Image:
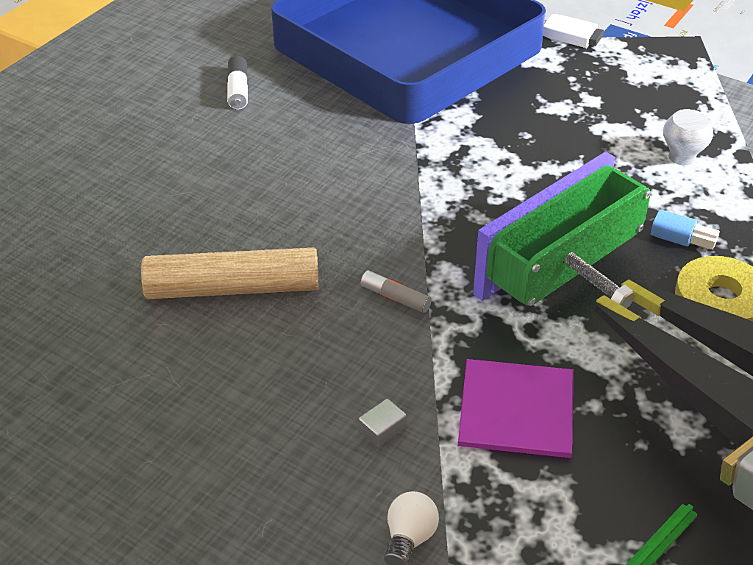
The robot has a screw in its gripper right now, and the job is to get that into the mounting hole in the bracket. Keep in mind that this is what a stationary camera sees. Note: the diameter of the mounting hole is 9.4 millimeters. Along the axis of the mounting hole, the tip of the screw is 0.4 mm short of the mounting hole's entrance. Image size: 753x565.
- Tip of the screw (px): [568, 257]
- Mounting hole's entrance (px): [568, 260]
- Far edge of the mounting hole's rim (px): [570, 262]
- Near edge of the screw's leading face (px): [566, 255]
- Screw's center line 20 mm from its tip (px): [594, 276]
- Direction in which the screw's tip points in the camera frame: [-0.63, -0.56, 0.55]
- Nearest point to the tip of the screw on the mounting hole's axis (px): [568, 261]
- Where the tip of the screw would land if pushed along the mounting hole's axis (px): [568, 257]
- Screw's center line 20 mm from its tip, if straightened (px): [595, 275]
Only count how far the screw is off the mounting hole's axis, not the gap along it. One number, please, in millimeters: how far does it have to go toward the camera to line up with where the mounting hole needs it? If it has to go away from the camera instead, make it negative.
-2.2 mm
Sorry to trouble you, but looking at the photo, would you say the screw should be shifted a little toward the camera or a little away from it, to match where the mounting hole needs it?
away
